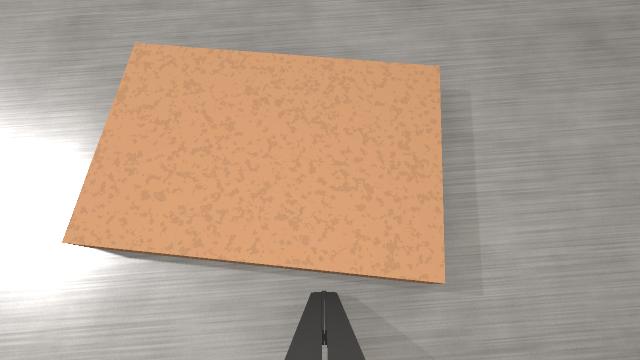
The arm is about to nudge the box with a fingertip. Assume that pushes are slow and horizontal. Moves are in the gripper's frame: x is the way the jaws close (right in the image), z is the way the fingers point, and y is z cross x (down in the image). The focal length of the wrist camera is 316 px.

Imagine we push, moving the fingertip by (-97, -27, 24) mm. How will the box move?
It slides, and turns clockwise by about 5° (seen from above).
